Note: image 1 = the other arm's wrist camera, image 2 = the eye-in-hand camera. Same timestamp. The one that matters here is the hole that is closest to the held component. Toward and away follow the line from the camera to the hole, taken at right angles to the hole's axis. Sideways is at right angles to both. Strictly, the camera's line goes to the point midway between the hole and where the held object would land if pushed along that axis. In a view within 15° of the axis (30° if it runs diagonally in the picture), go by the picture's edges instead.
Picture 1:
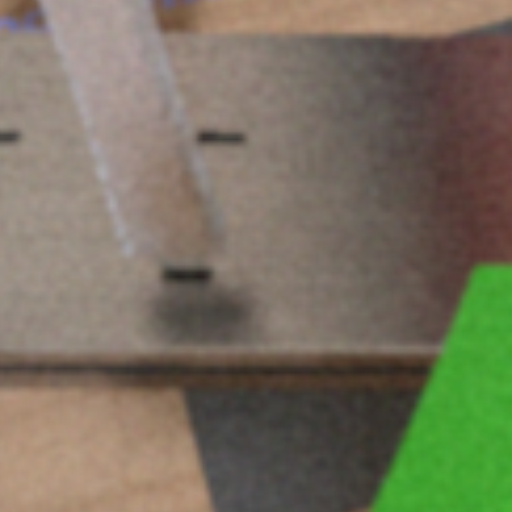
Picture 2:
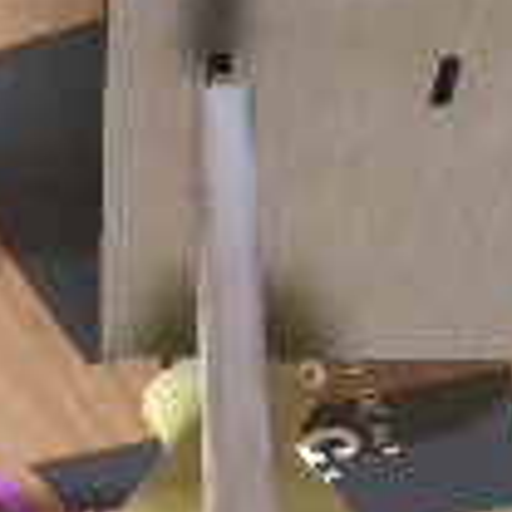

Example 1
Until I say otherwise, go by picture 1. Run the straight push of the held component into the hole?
Yes. It's lined up and straight, so slide it straight in.
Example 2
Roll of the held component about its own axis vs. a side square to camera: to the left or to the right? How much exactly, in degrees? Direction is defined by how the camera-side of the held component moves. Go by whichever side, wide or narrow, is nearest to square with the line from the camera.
Hard to tell from this view: somewhere between 37 degrees left and 8 degrees left. I'd look again from closer, or from another side.
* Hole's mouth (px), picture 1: [186, 274]
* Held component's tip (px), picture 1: [184, 264]
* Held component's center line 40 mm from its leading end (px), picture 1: [111, 48]
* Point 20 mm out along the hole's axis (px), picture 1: [152, 173]
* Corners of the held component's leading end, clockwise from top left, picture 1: [161, 259], [209, 259], [207, 269], [159, 269]
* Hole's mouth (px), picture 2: [218, 78]
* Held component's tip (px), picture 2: [219, 94]
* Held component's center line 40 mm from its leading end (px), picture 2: [233, 408]
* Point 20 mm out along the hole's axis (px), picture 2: [224, 224]
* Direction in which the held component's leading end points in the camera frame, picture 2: [0.00, -0.89, 0.46]
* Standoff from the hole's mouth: 2.1 mm
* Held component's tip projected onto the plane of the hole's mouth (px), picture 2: [218, 79]
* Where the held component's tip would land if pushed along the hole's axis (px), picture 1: [187, 274]
